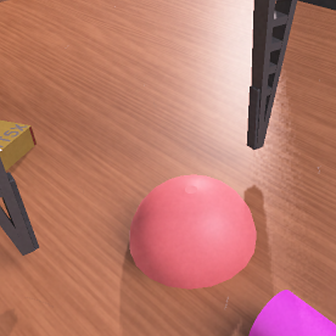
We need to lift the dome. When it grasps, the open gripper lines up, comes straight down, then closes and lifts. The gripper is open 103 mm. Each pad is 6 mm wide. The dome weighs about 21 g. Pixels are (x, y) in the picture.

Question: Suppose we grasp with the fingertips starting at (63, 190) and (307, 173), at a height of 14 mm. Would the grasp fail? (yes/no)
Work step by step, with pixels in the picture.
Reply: Way in: clear.
The fingers overlap it by 6 mm from their tips.
They meet a corner or a slope.
That's too steep for friction to hold.
Answer: yes
